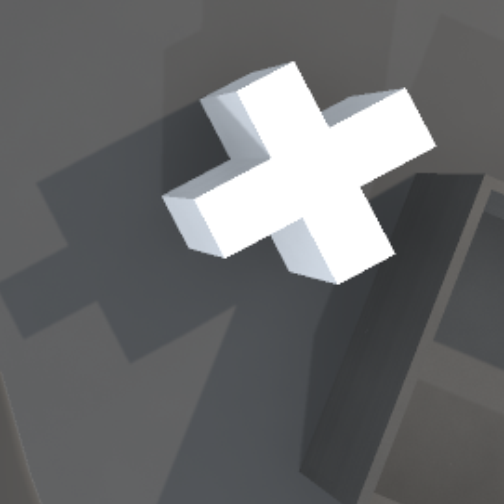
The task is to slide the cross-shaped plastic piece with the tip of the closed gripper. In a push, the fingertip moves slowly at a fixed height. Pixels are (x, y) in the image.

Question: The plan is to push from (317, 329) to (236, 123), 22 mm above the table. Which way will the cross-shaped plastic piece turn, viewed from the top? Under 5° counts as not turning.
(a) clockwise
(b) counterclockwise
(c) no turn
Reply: a
